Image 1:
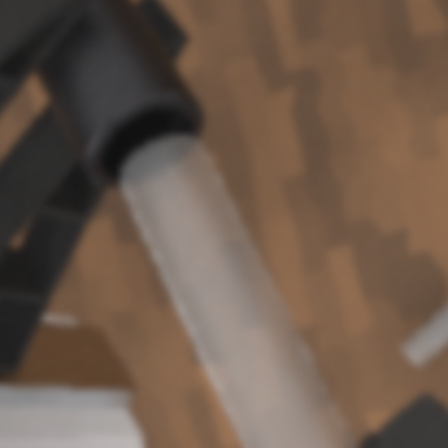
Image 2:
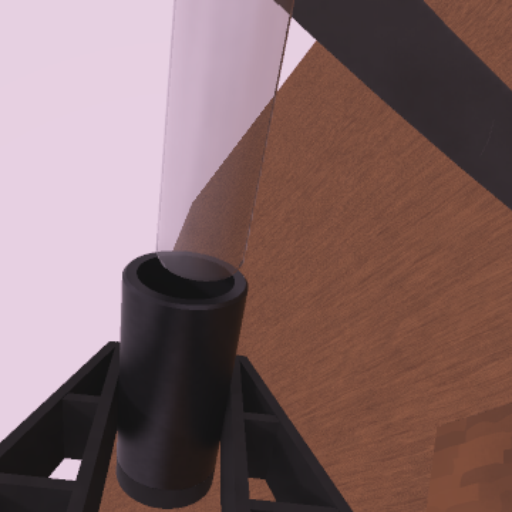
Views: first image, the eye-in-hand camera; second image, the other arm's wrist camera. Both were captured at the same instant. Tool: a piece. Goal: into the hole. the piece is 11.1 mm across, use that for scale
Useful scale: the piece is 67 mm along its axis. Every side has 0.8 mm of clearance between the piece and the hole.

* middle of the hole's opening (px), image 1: (147, 144)
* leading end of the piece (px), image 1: (160, 162)
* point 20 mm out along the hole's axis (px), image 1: (220, 266)
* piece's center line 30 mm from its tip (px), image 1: (261, 369)
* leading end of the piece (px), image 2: (199, 260)
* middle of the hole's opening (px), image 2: (186, 275)
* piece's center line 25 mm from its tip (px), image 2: (231, 18)
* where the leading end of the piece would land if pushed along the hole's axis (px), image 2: (197, 278)
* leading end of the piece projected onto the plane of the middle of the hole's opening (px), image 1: (152, 148)
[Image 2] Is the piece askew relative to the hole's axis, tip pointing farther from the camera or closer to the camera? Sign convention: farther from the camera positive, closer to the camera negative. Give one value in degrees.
5.0
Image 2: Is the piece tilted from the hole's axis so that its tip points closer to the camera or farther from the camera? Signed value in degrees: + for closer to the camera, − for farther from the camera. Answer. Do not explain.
-5.0
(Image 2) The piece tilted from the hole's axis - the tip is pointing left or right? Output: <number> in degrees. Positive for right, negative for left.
-0.5
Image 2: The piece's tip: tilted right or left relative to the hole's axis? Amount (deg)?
left, 0.5 deg
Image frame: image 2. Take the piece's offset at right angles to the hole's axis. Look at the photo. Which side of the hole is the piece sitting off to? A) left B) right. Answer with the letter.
B
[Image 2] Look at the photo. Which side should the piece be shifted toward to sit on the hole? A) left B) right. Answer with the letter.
A
